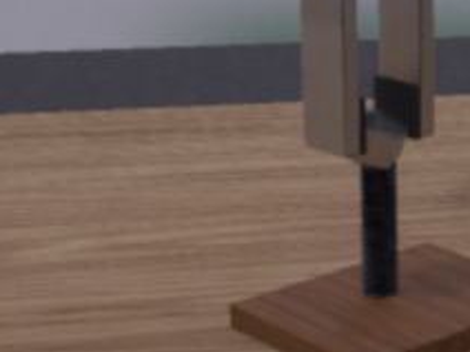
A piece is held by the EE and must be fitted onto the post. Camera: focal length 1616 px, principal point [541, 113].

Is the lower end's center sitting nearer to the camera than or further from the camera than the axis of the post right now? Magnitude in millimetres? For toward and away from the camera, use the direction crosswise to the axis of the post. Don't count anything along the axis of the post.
Hard to tell from this view: probably between 1 mm nearer and 9 mm further. A closer look or another angle would help.
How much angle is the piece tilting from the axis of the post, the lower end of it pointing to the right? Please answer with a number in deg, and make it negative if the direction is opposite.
-16
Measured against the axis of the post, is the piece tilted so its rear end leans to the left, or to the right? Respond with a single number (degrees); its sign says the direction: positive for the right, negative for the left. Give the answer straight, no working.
16
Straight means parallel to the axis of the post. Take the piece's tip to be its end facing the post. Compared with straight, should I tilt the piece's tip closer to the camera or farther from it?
Closer to the camera.
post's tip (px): [378, 162]
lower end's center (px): [365, 151]
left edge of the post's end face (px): [359, 163]
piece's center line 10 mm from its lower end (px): [374, 123]
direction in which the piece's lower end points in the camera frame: [-0.31, 0.87, 0.38]
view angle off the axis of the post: 73 deg
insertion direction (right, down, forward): [-0.01, 0.96, 0.27]
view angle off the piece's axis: 64 deg
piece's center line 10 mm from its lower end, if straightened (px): [365, 120]
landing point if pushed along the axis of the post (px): [366, 161]
